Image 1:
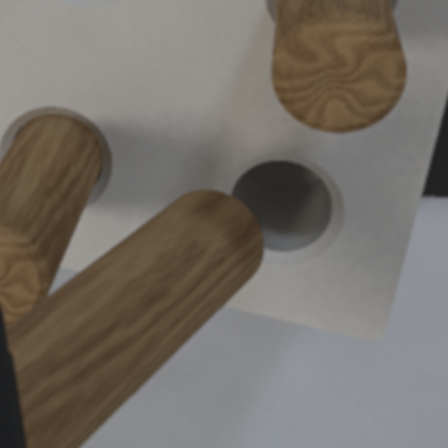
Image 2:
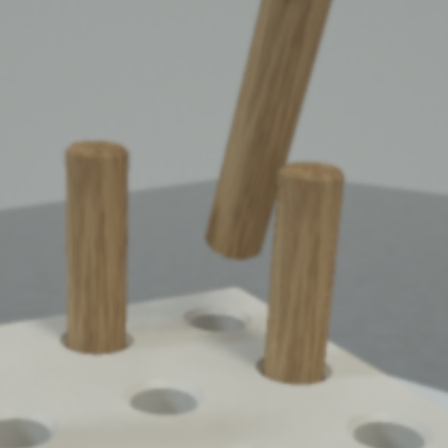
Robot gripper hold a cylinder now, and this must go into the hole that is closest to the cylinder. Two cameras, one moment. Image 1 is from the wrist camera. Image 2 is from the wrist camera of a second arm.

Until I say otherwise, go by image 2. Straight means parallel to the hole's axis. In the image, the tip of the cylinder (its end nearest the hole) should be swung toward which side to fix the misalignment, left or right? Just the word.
right

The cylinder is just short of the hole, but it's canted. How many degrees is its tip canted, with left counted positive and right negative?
+10°

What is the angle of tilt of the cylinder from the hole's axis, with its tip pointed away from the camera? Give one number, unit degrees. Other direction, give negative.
14

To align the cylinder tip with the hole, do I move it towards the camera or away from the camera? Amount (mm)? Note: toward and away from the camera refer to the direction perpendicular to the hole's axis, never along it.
10.3 mm away

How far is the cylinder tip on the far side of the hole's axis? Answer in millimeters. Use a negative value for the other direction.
-10.3
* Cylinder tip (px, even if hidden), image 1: (214, 237)
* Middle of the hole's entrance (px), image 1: (280, 210)
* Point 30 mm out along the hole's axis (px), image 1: (277, 276)
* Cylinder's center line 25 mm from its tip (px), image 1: (155, 288)
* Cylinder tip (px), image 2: (232, 246)
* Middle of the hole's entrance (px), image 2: (217, 318)
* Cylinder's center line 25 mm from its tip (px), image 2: (252, 168)
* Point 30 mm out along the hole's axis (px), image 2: (222, 224)
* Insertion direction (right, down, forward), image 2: [-0.04, 0.91, 0.42]
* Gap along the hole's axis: 26.6 mm
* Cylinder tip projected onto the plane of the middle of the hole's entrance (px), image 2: (227, 331)
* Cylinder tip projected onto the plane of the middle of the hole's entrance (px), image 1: (223, 182)
